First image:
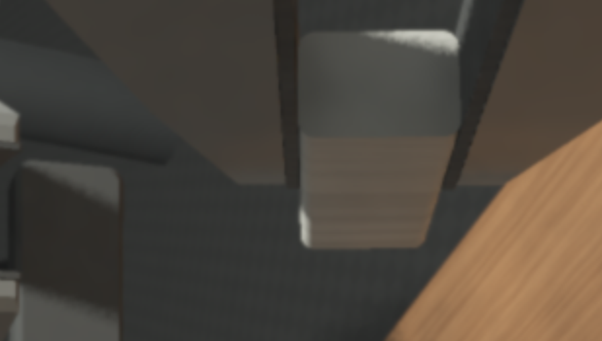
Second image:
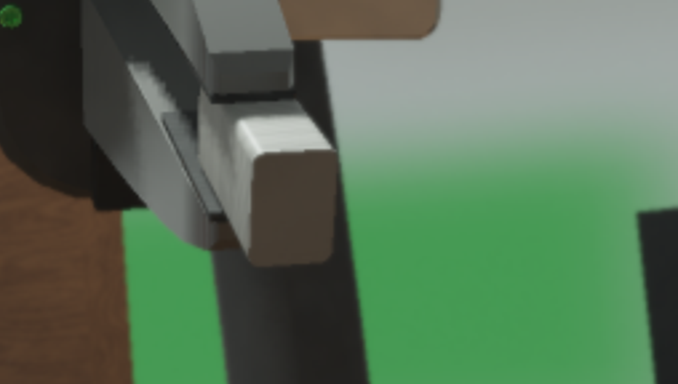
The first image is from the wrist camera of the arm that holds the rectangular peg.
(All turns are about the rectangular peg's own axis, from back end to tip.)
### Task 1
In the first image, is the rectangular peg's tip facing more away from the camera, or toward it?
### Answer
away
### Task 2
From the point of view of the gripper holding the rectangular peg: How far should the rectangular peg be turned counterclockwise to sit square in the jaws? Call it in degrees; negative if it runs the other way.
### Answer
-1
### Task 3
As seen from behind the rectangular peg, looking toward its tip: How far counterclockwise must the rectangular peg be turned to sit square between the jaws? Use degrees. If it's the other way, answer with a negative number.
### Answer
-1
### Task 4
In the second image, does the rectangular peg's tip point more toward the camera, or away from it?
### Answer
toward
